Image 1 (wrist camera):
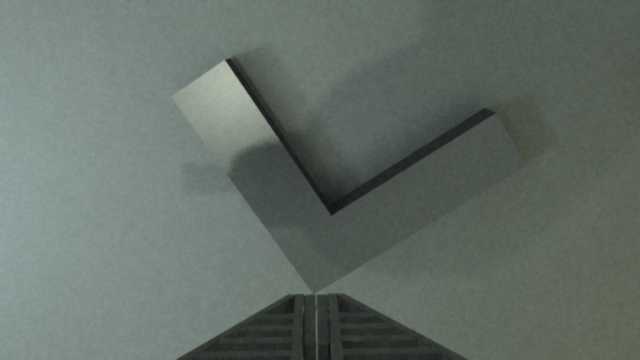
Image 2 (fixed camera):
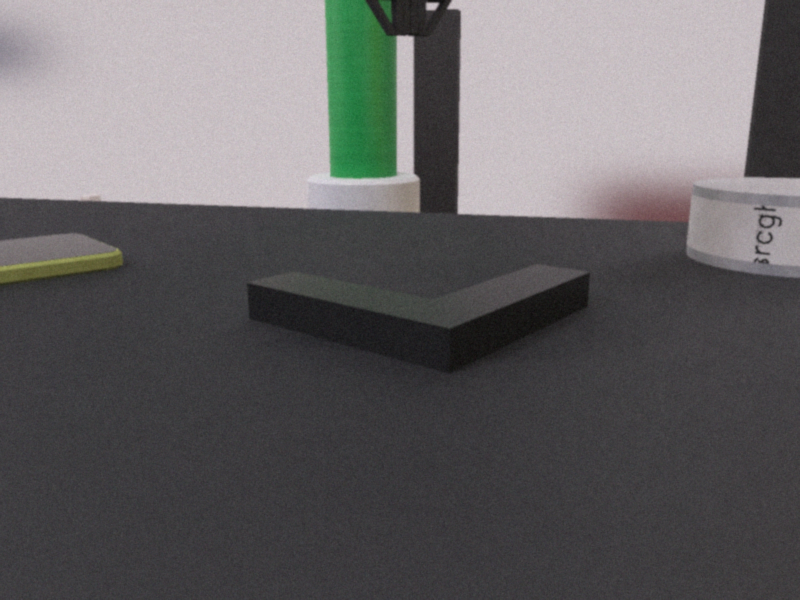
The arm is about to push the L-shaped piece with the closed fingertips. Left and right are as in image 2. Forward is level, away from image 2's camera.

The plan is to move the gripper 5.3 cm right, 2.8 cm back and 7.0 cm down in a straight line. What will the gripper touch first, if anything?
Nothing
